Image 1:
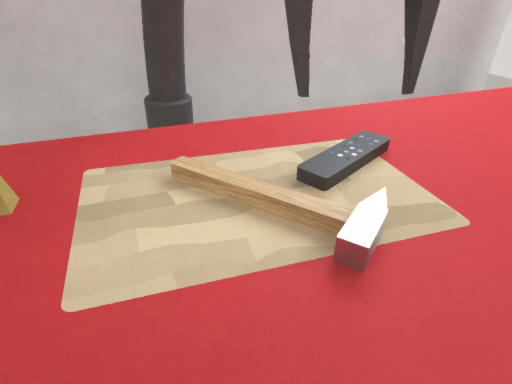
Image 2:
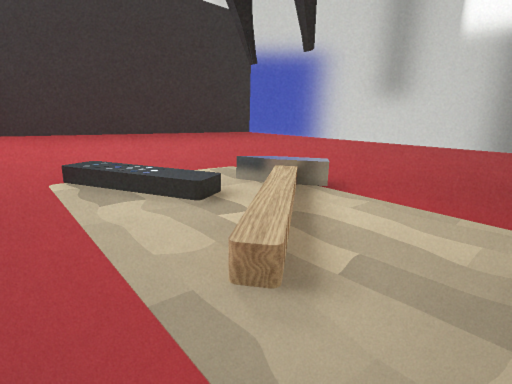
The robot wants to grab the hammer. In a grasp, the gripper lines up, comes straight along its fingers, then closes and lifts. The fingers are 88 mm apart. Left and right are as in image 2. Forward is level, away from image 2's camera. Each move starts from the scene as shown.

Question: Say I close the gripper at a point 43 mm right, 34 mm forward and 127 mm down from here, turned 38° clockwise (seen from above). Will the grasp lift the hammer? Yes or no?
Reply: Yes

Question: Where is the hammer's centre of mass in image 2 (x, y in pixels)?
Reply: (288, 172)

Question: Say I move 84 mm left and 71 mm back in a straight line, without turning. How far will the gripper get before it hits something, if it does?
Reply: All the way

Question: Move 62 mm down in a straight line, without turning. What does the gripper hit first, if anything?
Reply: Nothing

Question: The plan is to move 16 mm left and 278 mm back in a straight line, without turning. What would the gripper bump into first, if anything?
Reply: Nothing
